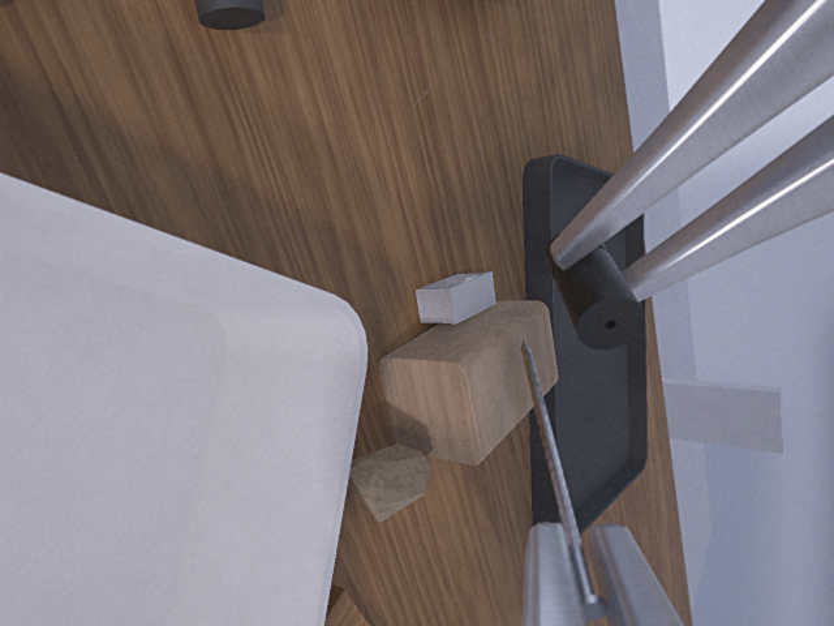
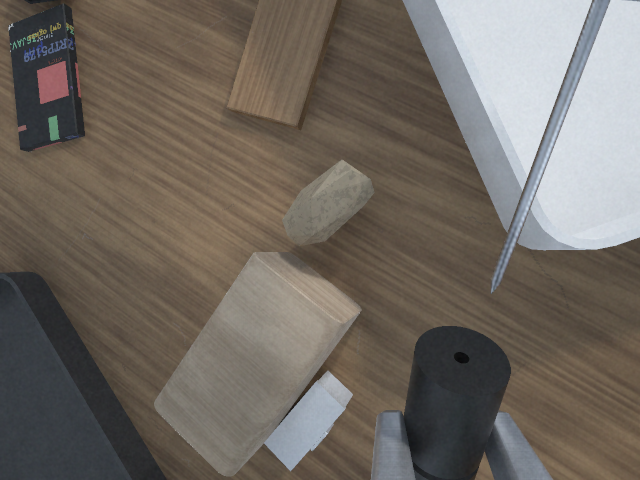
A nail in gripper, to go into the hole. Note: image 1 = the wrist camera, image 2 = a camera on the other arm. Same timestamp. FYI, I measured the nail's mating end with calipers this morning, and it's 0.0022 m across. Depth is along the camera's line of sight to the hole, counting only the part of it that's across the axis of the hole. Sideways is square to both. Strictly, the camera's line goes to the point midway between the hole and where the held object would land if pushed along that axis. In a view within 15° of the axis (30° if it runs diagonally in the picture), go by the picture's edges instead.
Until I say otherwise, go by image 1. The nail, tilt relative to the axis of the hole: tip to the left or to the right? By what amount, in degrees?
0.9° right
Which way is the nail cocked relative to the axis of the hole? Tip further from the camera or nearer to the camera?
further
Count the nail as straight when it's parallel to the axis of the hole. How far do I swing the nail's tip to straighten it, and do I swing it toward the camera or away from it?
4.3°, toward the camera
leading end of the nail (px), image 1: [523, 340]
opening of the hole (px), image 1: [610, 324]
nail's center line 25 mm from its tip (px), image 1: [542, 417]
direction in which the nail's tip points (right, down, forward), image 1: [0.01, -0.55, 0.84]
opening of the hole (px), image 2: [461, 357]
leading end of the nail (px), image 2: [491, 293]
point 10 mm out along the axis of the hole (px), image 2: [472, 312]
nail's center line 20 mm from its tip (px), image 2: [524, 205]
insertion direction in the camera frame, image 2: [0.00, 0.85, 0.52]
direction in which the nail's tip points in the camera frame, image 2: [-0.08, 0.85, 0.53]
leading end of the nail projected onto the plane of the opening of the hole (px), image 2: [491, 294]
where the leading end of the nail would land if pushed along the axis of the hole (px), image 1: [523, 340]
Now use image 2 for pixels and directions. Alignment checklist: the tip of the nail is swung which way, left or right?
left
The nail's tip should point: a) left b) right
b
